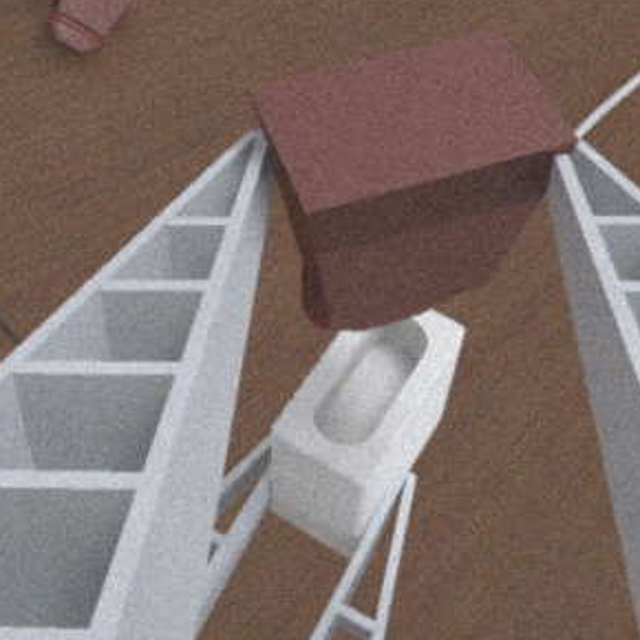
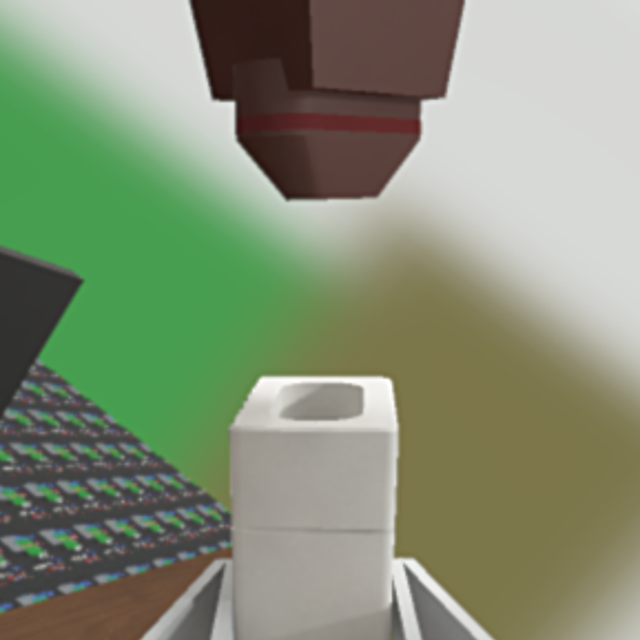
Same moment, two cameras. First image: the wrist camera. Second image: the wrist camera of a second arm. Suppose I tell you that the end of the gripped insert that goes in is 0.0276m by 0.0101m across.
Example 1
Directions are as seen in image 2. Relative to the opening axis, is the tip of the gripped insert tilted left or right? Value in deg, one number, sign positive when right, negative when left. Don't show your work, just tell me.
1
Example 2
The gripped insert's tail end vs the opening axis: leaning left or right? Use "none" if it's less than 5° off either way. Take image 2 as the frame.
none
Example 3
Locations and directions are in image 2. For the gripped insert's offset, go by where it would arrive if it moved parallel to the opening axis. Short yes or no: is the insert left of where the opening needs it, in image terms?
No
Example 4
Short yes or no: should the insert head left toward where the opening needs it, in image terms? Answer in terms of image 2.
Yes
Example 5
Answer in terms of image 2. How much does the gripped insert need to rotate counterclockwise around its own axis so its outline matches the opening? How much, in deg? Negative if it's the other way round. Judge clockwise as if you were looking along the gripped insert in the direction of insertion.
38
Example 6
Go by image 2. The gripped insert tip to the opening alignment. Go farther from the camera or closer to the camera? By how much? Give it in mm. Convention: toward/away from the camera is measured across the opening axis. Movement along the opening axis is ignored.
Farther, 1.6 mm
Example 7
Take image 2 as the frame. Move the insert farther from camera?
Yes
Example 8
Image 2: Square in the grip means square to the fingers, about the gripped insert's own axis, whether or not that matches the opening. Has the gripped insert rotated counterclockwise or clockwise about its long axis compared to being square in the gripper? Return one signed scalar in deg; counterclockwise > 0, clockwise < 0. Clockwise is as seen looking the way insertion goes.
23
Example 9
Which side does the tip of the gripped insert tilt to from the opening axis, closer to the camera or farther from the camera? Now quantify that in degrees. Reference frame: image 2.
0°
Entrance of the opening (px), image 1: [371, 376]
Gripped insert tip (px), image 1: [386, 310]
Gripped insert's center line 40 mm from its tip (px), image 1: [408, 129]
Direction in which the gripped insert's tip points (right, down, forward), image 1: [-0.03, 0.66, 0.75]
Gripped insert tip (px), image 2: [332, 199]
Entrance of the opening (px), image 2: [319, 399]
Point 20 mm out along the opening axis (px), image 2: [321, 233]
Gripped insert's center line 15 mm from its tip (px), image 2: [331, 56]
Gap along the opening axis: 23.8 mm
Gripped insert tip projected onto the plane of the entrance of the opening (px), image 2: [330, 401]
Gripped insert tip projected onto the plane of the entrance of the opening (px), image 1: [374, 386]
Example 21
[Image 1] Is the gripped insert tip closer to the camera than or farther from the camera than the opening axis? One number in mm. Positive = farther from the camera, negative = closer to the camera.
-1.9
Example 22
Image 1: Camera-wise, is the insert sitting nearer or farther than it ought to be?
nearer
